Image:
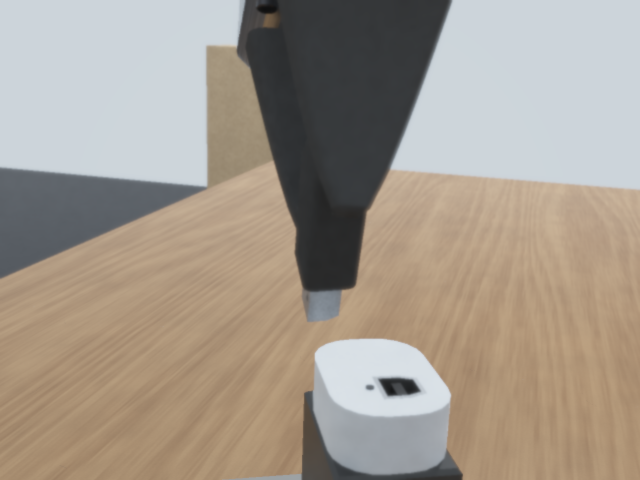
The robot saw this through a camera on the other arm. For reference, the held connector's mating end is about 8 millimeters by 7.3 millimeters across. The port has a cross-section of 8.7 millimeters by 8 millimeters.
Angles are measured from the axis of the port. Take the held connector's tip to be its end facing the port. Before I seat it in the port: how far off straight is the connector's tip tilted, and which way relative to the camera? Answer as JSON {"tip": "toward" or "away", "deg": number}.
{"tip": "away", "deg": 25}
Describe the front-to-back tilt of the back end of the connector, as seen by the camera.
Leaning toward the camera
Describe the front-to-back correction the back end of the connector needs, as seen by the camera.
Leaning away from the camera
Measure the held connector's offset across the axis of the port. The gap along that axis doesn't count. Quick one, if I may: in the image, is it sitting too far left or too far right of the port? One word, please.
left
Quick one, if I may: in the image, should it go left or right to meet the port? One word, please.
right
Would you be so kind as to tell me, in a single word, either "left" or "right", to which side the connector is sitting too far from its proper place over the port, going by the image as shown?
left
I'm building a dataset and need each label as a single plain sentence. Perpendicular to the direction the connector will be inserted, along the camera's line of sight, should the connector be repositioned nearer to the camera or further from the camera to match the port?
It should be repositioned nearer to the camera.
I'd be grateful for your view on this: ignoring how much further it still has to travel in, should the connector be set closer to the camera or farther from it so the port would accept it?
closer
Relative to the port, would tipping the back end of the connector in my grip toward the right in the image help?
No
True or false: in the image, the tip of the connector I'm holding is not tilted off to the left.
False
